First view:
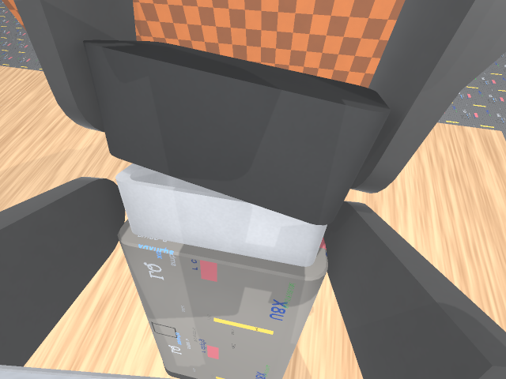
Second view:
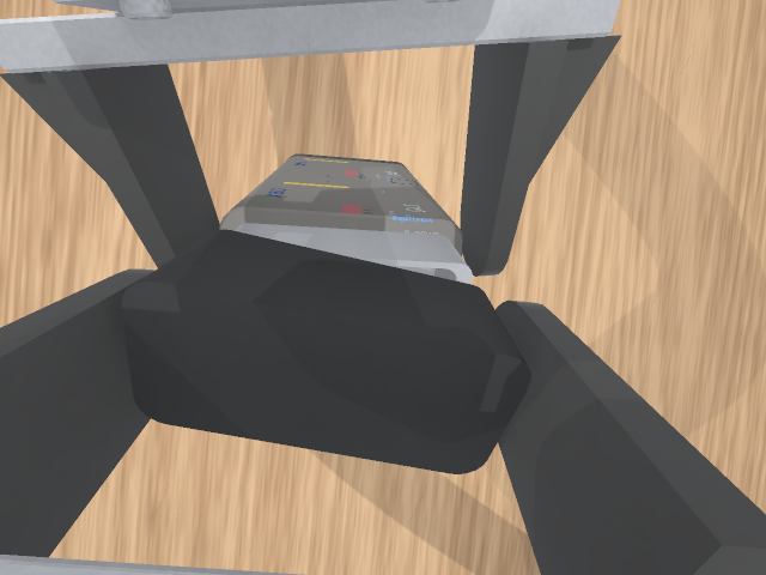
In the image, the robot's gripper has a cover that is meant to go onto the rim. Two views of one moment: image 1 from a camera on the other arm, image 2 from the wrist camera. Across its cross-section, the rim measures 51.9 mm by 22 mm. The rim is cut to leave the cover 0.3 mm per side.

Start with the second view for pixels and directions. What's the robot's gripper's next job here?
Swing the cover's rear end 5° right, pivoting on its leading end. Turn it 8° counterclockwise, as seen from its rear end. Then push it straight on.
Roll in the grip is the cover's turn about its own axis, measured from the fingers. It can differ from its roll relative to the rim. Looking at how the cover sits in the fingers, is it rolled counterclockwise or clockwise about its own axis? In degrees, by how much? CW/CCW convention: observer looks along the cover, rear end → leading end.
clockwise, 8°
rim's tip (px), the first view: (228, 174)
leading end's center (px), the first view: (228, 164)
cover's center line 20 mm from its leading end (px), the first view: (237, 79)
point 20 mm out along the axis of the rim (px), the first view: (229, 92)
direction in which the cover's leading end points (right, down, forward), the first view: [-0.15, 0.79, 0.59]
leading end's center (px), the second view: (343, 313)
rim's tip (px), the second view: (343, 306)
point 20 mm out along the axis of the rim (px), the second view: (341, 372)
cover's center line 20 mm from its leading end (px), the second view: (328, 382)
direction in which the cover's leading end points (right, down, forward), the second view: [0.02, -0.45, 0.89]
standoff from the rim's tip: 2.8 mm
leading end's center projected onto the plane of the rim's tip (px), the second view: (343, 306)
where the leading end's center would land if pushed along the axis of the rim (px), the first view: (228, 174)
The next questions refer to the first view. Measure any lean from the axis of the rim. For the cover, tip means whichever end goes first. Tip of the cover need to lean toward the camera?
Yes
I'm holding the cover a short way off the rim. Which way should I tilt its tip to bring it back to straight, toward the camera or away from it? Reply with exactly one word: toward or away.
toward
